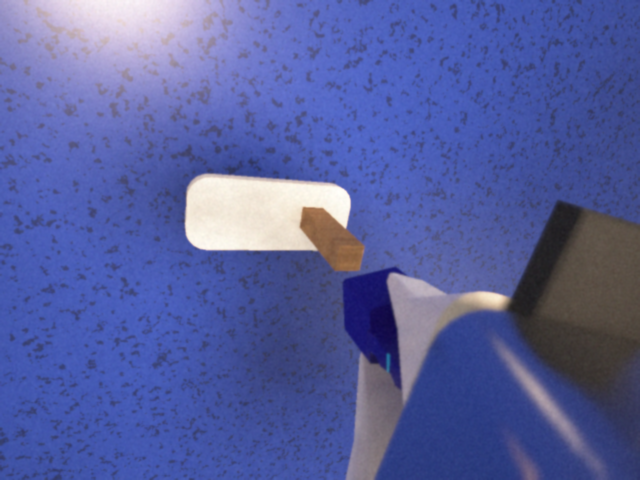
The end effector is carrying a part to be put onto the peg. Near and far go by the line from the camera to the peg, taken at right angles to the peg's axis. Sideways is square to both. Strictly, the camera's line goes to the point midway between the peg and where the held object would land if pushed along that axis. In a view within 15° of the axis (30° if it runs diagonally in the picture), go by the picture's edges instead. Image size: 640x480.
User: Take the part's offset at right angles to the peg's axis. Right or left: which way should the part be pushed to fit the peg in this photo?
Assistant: It should be pushed to the right.

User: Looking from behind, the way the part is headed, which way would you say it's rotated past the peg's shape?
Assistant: Counterclockwise.

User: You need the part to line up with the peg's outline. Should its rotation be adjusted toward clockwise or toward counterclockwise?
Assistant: It should be adjusted toward clockwise.

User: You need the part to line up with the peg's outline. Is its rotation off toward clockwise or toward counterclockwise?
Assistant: It's off toward counterclockwise.

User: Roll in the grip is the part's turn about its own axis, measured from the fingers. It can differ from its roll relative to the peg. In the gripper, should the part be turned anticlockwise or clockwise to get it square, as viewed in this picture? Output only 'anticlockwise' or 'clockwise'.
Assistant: clockwise
